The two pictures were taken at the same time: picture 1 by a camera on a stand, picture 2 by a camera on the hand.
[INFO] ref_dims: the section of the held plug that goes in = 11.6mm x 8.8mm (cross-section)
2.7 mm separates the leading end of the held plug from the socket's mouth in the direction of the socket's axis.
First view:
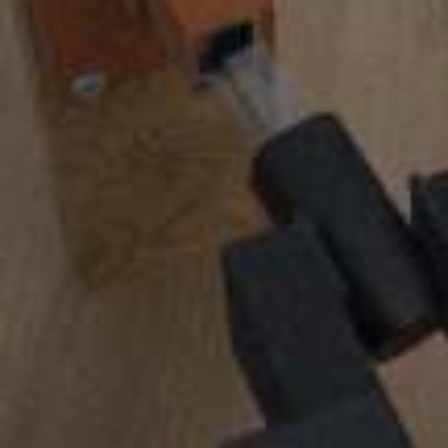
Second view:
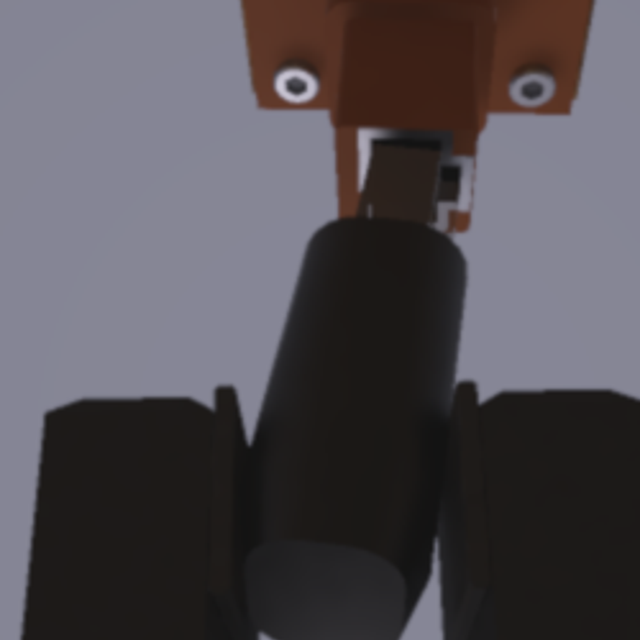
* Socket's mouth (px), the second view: (405, 182)
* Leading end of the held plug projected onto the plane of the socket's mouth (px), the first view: (232, 54)
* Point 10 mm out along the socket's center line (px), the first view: (260, 101)
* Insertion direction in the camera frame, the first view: [-0.46, -0.71, 0.52]
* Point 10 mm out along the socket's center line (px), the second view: (402, 258)
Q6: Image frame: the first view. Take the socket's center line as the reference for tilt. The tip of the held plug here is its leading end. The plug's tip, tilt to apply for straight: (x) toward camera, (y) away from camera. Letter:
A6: y
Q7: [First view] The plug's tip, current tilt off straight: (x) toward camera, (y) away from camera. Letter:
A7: x
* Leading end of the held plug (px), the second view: (404, 196)
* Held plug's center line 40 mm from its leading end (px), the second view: (342, 511)
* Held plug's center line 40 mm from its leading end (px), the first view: (381, 288)
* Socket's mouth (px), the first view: (232, 51)
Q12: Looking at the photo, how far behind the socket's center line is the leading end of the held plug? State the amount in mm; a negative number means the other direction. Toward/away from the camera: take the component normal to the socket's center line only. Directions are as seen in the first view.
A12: 0.7
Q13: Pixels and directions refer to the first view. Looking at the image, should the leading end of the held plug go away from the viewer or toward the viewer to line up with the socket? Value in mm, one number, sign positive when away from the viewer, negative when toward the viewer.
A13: -0.7
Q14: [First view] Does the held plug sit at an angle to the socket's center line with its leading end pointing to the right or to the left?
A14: Left
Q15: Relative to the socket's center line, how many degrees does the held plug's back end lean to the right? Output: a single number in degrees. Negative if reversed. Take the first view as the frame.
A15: 2
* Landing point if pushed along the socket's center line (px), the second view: (404, 177)
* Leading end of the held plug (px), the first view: (240, 67)
